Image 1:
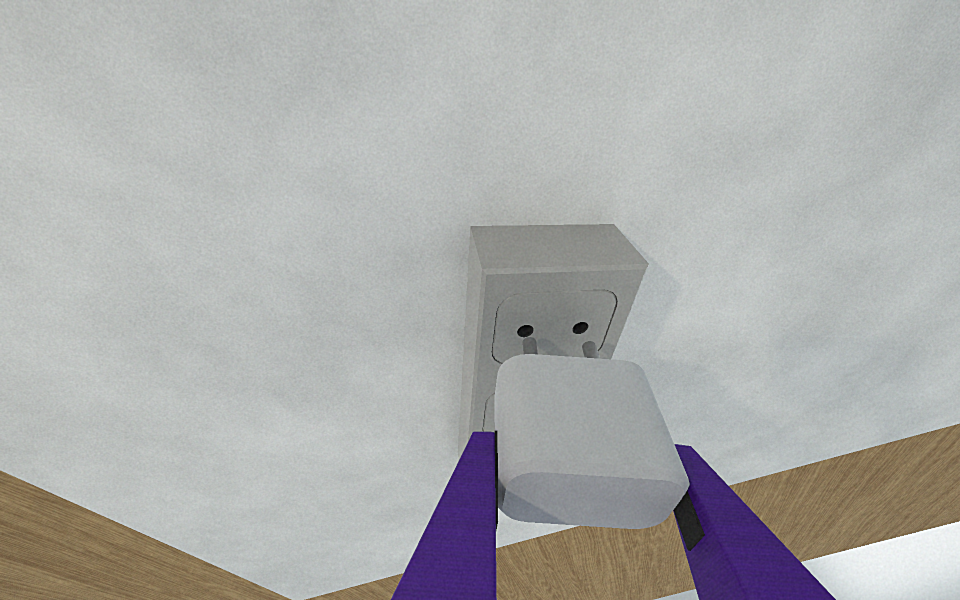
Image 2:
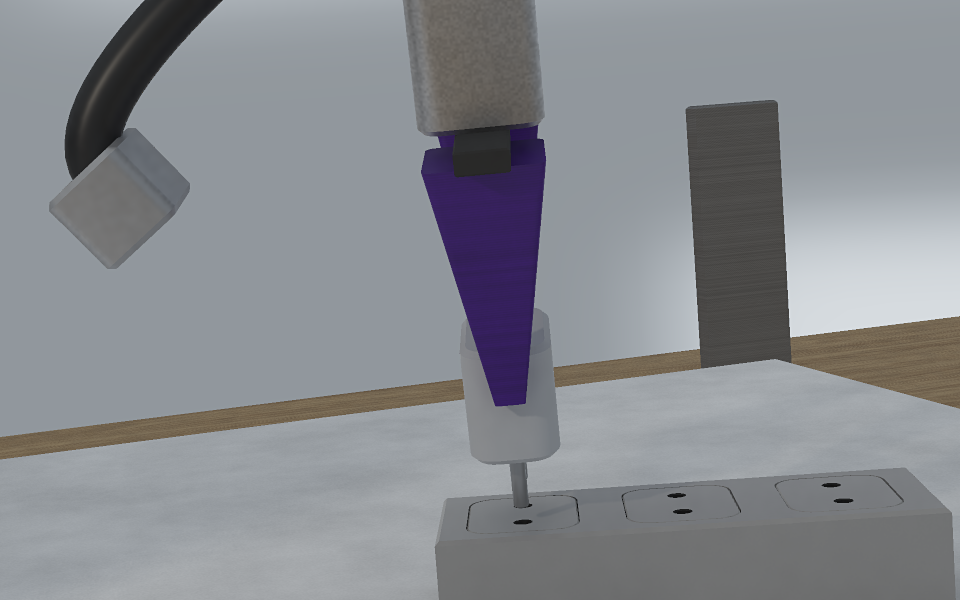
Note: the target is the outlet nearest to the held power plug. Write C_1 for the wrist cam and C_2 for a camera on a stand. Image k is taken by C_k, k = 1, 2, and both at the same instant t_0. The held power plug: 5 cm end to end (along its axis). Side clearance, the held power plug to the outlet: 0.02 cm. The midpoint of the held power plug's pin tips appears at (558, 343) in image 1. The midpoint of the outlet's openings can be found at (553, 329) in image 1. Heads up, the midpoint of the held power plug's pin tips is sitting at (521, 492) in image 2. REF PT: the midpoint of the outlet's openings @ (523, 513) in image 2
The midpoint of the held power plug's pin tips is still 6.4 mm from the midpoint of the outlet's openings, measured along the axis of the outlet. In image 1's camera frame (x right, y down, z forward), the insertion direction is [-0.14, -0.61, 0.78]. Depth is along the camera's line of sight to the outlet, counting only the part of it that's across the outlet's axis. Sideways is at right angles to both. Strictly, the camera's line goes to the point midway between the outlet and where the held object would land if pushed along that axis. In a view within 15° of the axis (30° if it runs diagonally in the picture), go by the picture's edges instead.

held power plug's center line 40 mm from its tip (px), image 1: (581, 459)
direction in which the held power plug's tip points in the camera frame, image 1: [0.04, -0.59, 0.81]
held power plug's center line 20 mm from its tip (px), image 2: (514, 428)
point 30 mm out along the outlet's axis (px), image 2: (515, 411)
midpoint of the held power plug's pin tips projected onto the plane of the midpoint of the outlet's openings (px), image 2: (522, 513)
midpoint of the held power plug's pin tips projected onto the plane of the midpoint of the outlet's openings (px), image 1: (553, 329)
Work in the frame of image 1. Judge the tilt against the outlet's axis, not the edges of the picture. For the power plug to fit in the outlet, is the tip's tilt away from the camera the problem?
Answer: Yes
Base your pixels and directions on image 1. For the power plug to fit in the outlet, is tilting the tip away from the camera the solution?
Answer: No
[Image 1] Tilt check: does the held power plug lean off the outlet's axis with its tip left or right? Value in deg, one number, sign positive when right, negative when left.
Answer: 9
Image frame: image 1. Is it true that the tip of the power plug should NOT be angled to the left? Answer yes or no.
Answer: no
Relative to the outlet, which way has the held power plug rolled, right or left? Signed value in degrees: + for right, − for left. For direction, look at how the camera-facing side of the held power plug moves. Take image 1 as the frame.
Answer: 0
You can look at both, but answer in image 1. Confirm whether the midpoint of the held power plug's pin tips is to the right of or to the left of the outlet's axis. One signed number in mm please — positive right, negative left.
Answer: 0
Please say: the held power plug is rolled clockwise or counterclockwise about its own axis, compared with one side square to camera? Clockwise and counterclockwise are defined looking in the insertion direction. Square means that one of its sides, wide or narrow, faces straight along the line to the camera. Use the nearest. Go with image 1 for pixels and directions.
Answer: clockwise
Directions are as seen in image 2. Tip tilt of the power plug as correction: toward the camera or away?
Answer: As correction, the tip should be tilted 10° toward the camera.
